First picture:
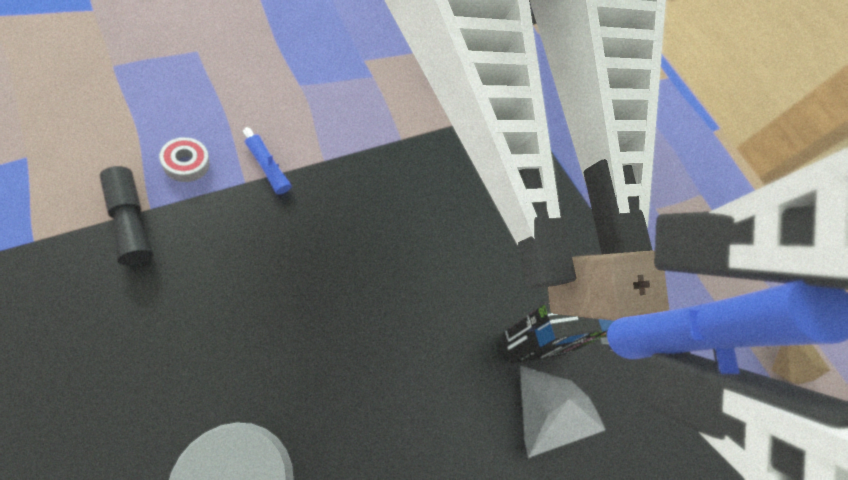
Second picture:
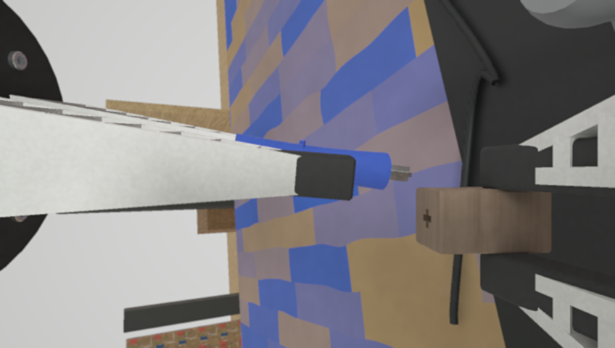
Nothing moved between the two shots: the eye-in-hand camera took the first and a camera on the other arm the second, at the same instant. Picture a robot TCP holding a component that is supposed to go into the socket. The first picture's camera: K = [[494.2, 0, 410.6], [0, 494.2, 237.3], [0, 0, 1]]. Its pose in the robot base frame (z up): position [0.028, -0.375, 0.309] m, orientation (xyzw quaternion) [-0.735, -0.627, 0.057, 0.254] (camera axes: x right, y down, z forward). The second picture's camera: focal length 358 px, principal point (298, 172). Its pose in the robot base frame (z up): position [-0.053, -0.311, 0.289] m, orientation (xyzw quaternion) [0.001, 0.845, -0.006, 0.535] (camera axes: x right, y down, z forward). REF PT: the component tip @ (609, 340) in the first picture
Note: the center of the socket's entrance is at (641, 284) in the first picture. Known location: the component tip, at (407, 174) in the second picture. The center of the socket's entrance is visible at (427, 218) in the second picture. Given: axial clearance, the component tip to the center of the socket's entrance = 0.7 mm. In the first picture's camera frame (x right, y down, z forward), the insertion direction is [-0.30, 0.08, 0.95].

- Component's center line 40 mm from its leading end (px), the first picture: (801, 313)
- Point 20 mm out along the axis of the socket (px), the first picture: (733, 286)
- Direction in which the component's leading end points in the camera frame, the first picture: [-0.18, 0.28, 0.94]
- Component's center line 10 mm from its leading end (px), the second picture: (371, 169)
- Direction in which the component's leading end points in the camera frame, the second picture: [0.96, 0.10, 0.27]
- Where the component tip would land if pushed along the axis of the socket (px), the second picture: (410, 174)
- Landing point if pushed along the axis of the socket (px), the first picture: (607, 340)
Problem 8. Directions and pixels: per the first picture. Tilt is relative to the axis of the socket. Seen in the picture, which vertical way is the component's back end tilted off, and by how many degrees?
Up, 11°
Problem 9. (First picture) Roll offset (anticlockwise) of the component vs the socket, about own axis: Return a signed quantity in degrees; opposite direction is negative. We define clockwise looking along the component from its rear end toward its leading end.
-7
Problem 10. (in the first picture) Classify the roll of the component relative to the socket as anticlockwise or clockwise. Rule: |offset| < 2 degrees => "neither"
Clockwise
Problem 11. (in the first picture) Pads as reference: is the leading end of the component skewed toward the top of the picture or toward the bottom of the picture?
Down
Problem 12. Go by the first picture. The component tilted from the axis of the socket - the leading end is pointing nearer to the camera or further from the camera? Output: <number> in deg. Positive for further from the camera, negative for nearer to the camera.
8
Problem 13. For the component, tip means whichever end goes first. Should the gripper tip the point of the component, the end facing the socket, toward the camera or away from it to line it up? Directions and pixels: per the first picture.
Toward the camera
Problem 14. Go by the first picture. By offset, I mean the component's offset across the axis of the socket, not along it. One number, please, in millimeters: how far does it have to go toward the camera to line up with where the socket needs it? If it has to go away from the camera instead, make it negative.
-7.7 mm
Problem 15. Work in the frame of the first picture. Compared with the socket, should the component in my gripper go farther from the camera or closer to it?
It should go farther from the camera.
